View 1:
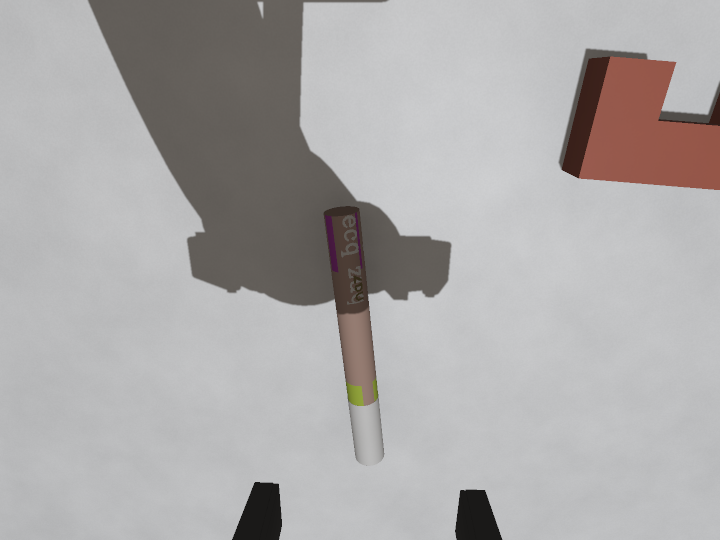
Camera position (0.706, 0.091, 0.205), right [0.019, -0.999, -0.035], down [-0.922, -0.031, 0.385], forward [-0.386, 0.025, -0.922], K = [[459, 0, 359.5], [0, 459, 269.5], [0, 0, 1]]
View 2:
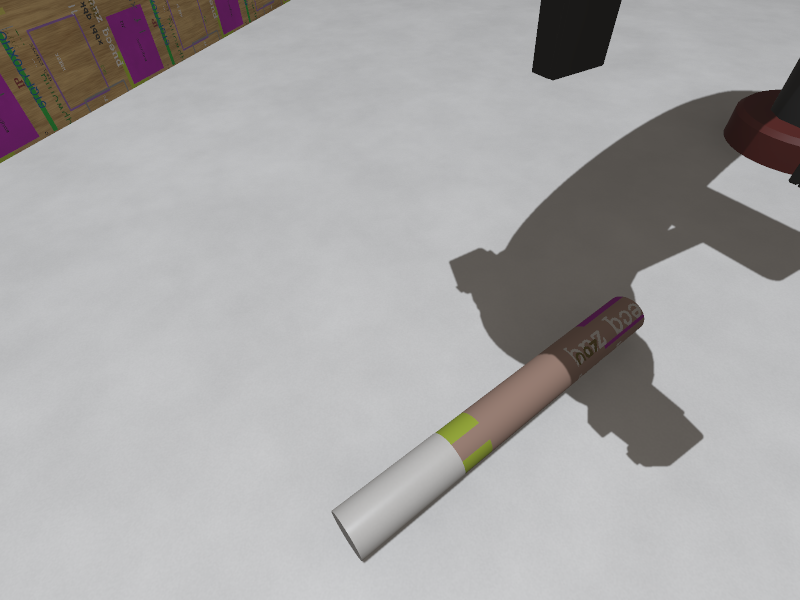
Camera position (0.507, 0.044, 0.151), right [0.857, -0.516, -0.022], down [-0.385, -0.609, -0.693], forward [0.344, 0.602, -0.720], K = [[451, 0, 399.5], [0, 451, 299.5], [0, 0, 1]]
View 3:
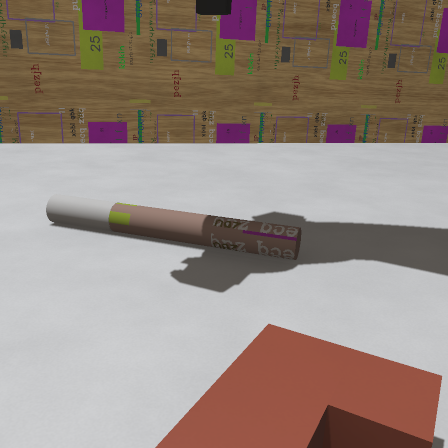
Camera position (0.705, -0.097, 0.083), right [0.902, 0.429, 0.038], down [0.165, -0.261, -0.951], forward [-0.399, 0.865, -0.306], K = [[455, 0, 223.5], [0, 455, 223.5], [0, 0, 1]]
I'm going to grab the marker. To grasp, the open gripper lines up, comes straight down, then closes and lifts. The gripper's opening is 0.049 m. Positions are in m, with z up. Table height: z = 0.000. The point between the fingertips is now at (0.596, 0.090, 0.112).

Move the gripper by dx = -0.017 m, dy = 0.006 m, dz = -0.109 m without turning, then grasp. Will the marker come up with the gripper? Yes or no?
Yes

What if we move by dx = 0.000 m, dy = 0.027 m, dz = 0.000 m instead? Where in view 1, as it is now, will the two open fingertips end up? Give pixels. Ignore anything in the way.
(183, 499) and (357, 506)

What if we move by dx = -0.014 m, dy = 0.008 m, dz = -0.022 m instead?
(270, 477) and (417, 482)

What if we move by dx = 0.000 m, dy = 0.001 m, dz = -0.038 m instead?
(300, 411) and (438, 416)
